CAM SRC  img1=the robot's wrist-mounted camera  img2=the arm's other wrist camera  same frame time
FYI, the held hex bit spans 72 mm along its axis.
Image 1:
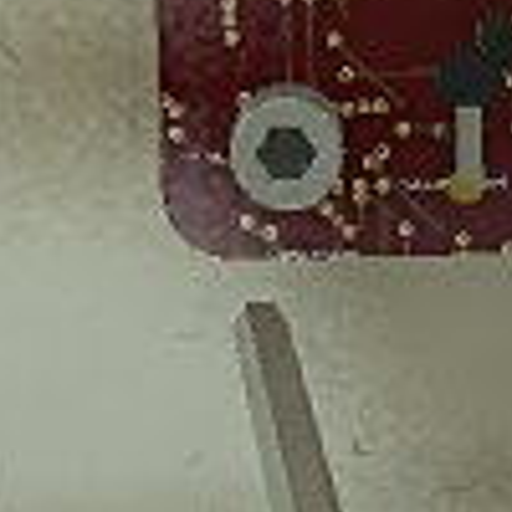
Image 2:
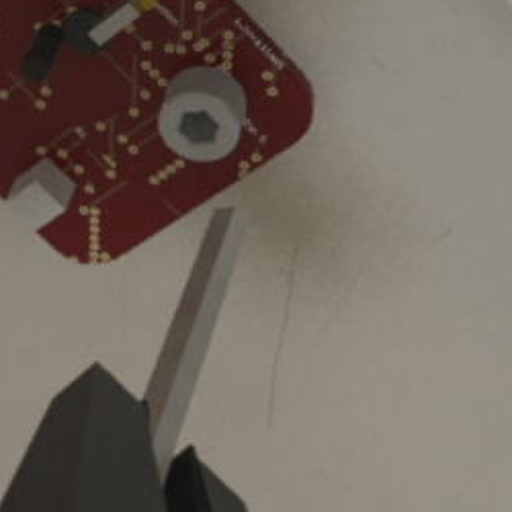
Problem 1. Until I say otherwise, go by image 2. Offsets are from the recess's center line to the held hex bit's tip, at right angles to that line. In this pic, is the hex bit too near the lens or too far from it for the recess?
Too near
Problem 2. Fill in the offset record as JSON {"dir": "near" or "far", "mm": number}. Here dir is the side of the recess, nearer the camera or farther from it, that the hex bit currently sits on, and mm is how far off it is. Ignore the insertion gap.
{"dir": "near", "mm": 5.4}
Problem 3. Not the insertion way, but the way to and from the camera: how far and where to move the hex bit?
5.4 mm farther from the camera
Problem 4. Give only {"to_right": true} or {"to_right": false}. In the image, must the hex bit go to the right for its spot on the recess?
{"to_right": false}
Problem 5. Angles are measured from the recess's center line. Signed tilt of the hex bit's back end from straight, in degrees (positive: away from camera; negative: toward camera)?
-8°
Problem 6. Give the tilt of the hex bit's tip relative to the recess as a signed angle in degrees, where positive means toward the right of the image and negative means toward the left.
+4°
